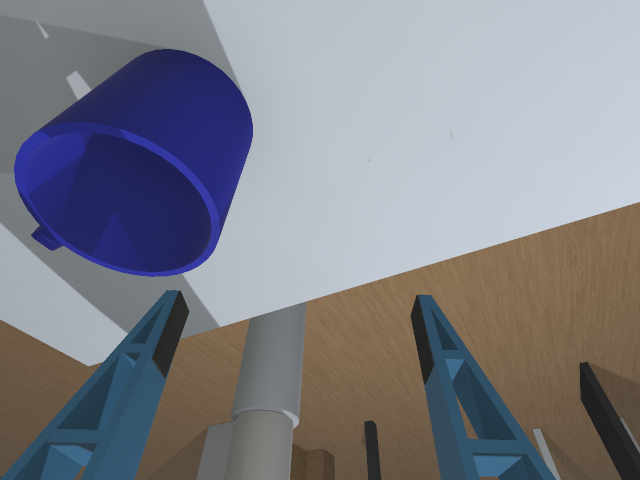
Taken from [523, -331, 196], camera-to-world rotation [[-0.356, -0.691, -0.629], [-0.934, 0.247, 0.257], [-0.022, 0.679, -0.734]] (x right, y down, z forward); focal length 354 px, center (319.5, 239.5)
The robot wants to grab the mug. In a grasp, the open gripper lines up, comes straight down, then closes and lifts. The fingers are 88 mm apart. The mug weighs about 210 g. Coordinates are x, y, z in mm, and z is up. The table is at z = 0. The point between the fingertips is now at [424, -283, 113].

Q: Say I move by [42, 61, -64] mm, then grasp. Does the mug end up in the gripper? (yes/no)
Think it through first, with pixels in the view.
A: Open fingertips: [69, 170] and [248, 172]
Their height above the table: 49 mm
Way in: clear.
The fingers overlap it by 37 mm from their tips.
Width at the pads: 76 mm
Once gripped, the pads press on it head-on.
Weight: about 210 g
Center of mass: [156, 157], 7 mm horizontally from the middle of where it's gripped
The pads can hold that.
Answer: yes
